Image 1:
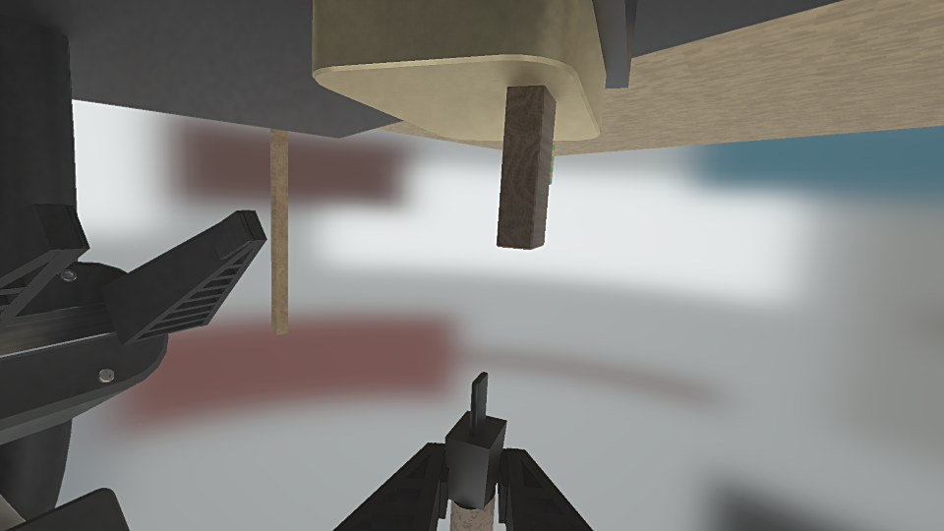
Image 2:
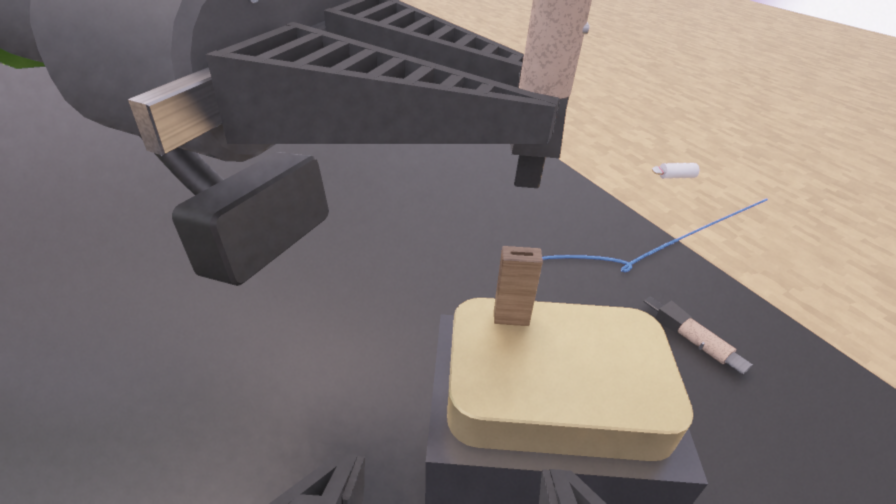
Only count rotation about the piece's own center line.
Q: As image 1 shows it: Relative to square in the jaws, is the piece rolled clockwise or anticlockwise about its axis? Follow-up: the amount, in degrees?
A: 19° clockwise
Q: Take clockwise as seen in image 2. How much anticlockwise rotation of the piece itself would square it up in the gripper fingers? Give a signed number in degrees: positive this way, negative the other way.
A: -19
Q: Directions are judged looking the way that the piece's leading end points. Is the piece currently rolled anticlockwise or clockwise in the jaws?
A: anticlockwise
